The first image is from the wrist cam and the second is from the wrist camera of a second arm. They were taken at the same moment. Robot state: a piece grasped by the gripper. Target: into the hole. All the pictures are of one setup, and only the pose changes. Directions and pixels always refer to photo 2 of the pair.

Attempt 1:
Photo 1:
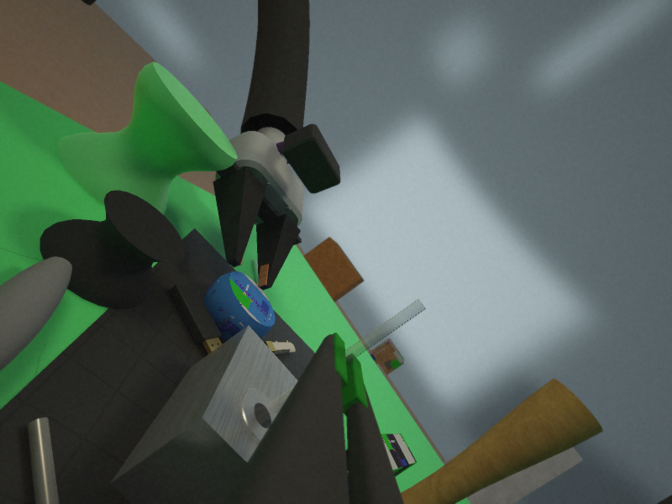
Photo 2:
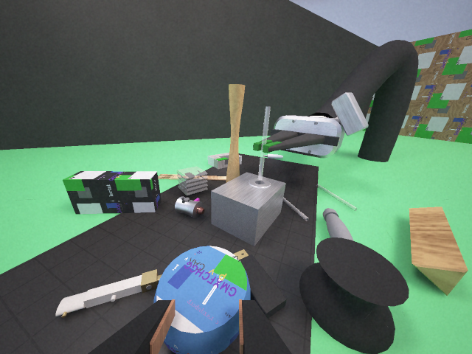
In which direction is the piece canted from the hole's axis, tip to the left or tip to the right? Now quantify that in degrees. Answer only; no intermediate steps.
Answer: 0 deg

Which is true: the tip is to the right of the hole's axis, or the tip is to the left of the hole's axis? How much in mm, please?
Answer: 0.0 mm

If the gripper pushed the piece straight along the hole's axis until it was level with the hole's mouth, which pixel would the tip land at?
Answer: [259, 182]

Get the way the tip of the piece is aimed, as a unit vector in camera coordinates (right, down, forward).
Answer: [-0.05, 0.92, 0.38]

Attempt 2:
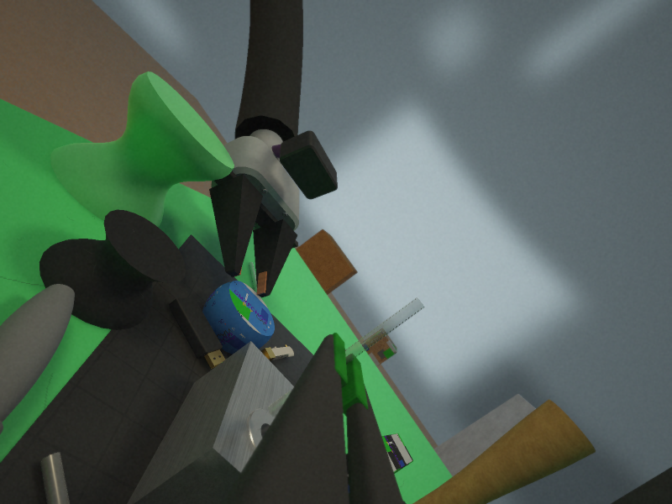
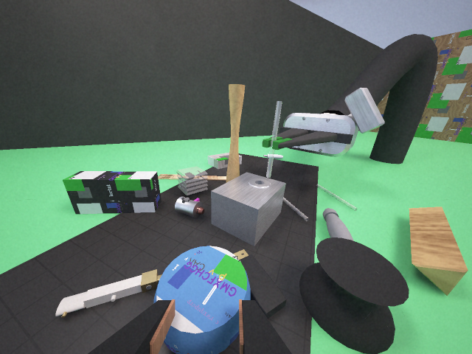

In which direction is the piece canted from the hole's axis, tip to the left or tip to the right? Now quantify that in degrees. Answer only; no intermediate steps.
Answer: 1 deg left

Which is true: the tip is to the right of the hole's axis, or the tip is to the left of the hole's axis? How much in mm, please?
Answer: 8.9 mm right

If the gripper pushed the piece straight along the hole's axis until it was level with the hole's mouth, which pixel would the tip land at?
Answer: [267, 184]

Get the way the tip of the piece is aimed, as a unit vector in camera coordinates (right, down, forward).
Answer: [-0.06, 0.92, 0.39]

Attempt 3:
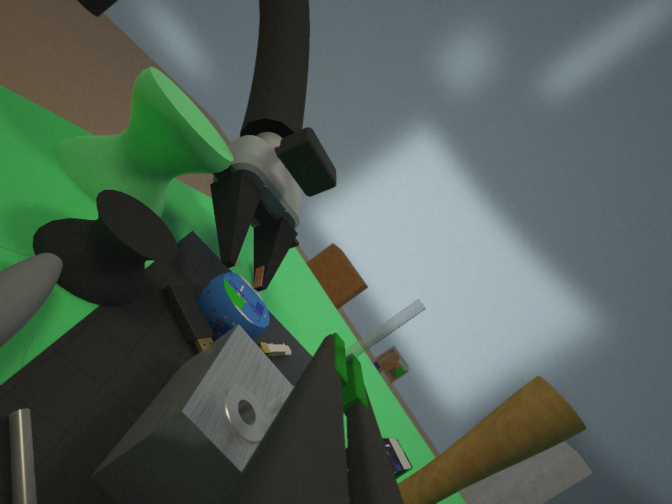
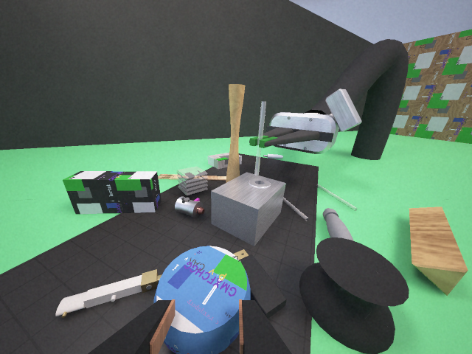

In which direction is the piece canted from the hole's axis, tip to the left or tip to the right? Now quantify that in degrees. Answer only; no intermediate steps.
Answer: 0 deg

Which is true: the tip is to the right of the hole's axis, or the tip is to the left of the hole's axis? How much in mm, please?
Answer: 4.5 mm left

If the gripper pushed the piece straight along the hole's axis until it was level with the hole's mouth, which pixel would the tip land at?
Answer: [255, 181]

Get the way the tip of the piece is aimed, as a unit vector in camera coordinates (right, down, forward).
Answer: [-0.04, 0.92, 0.38]

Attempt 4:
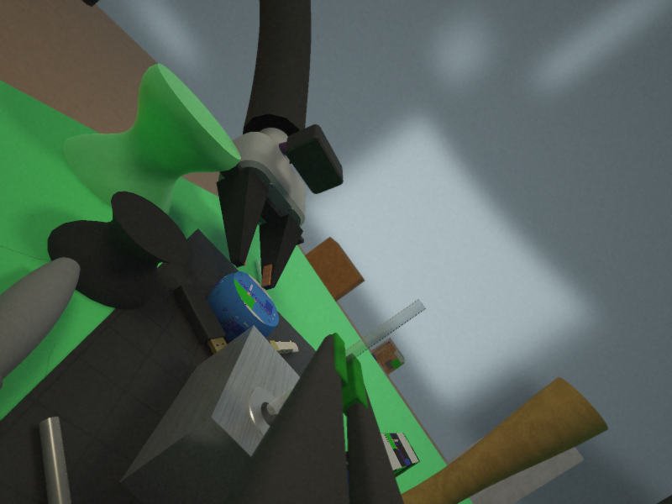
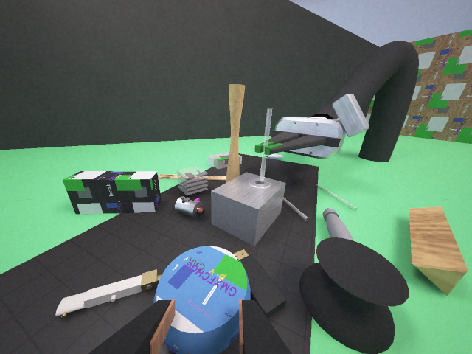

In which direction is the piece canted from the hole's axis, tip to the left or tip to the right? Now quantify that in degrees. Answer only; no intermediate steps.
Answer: 0 deg

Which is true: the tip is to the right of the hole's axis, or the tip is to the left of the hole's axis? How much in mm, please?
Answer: 2.1 mm right

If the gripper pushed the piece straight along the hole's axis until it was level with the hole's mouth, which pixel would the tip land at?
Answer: [261, 182]

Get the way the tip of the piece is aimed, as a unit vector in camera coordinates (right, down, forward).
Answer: [-0.04, 0.92, 0.38]

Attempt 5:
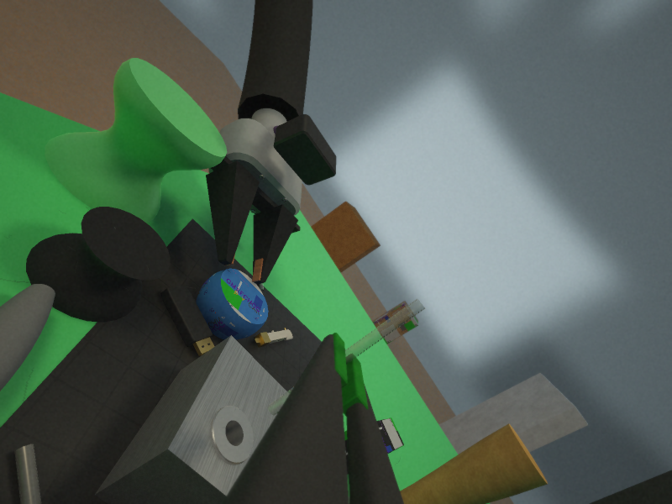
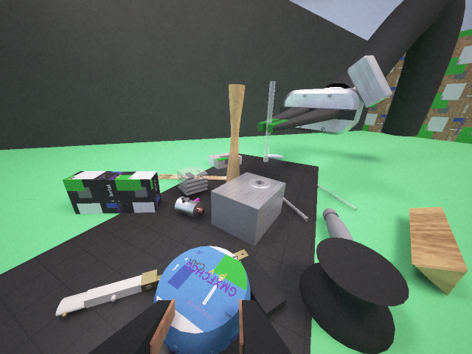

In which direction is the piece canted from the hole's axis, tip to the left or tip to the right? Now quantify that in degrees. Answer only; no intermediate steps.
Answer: 2 deg right

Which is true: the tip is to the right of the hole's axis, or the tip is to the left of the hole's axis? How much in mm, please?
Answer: 3.8 mm right

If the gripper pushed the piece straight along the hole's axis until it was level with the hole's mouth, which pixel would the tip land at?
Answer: [263, 182]

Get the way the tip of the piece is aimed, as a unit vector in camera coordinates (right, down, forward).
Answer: [0.00, 0.88, 0.47]
